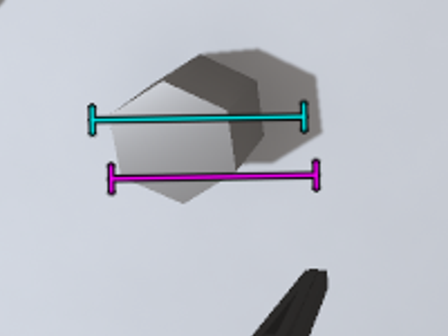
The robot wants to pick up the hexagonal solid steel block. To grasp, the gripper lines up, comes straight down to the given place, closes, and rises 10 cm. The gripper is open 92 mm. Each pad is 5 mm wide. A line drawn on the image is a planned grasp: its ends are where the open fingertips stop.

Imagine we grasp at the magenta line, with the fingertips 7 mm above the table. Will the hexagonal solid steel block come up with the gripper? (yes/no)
no
